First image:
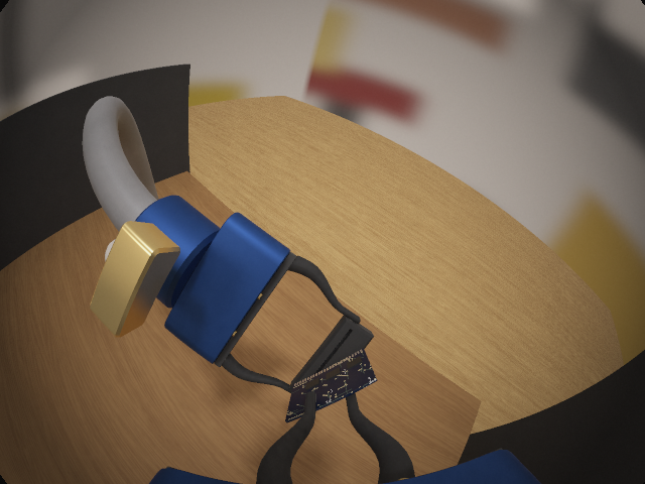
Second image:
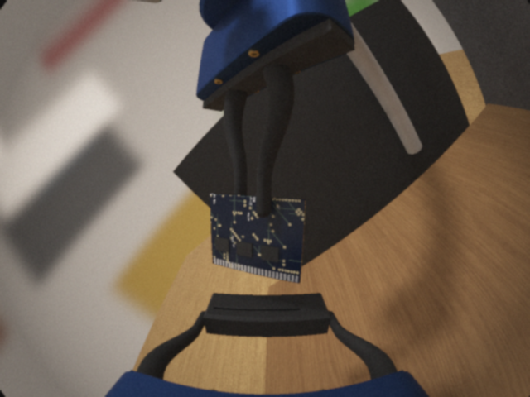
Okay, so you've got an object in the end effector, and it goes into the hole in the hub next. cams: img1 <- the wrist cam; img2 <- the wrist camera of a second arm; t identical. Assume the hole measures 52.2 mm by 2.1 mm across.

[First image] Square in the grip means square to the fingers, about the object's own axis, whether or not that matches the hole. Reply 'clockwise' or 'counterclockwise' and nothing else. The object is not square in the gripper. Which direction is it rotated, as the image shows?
counterclockwise
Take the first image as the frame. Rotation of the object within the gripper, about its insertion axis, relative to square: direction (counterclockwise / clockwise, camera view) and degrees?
counterclockwise, 28°
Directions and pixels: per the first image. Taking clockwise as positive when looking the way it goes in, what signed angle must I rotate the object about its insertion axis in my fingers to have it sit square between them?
28°
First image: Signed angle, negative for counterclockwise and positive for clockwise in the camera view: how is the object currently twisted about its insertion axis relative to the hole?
24°
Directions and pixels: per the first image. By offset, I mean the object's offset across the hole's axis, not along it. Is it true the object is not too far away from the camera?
Yes
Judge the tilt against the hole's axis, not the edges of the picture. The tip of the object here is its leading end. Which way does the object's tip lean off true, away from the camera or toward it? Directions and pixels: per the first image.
Toward
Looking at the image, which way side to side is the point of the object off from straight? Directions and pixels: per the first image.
Left
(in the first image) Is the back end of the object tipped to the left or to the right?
right
